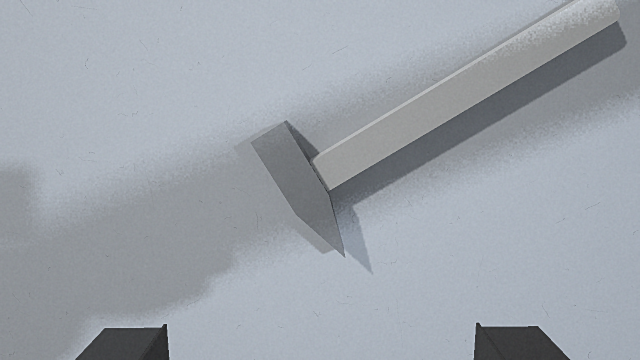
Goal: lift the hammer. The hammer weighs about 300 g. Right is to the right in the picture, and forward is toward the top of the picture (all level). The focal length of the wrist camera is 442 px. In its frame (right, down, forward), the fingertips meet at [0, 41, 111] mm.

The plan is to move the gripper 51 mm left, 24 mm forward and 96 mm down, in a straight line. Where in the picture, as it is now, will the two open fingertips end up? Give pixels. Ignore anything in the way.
[124, 179] and [293, 178]

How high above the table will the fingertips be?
73 mm

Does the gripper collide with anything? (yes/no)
no
